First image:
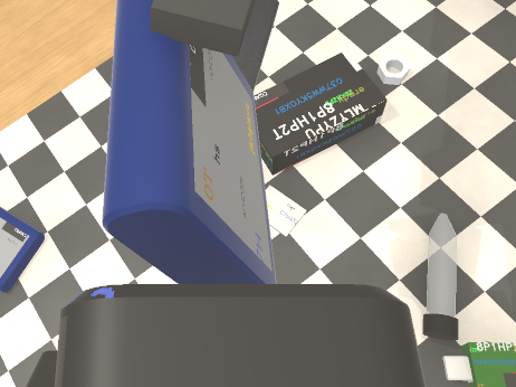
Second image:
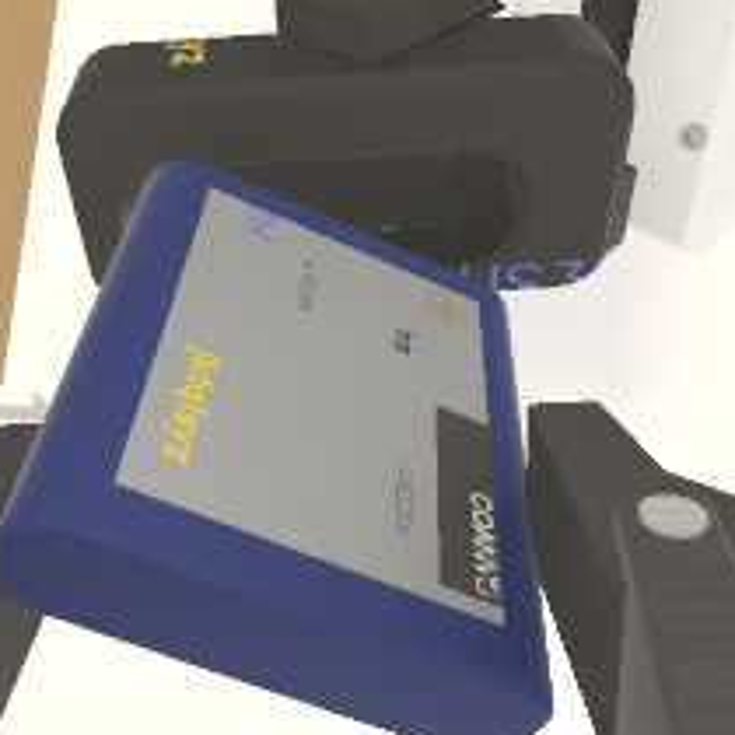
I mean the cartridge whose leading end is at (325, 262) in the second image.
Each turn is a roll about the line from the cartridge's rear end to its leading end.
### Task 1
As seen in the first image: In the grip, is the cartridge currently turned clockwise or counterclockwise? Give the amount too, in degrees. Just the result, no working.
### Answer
28° counterclockwise
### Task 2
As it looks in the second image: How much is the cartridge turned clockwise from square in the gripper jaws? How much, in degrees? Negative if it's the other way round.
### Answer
28
